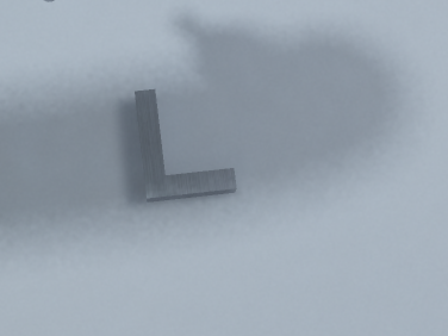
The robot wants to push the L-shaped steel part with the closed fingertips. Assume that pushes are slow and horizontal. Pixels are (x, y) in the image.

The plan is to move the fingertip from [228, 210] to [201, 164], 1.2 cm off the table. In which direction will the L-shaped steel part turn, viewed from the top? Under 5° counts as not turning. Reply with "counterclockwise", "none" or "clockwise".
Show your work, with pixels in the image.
In the image, it goes mostly up.
The center of mass is at [169, 160].
The push's line passes right of the center of mass.
Pushing up, right of the center of mass, turns it counterclockwise.
Answer: counterclockwise
